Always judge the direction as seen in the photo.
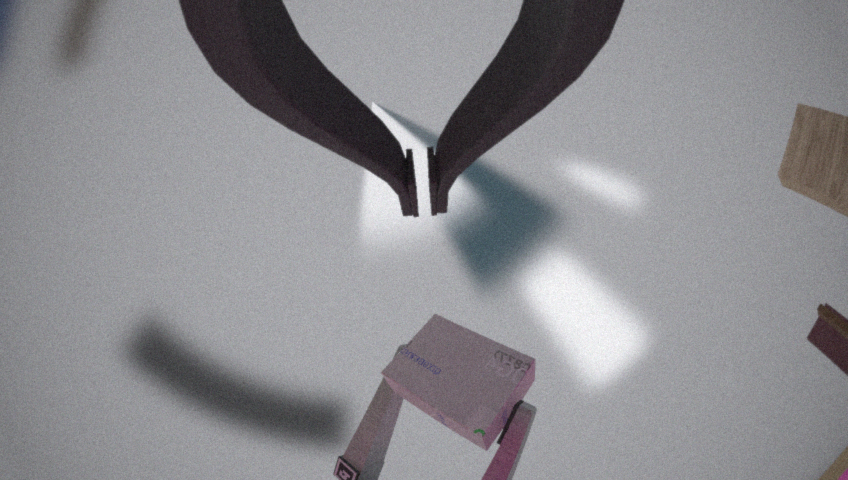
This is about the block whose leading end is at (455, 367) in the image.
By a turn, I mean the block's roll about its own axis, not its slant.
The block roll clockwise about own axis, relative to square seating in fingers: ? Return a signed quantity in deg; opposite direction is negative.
2
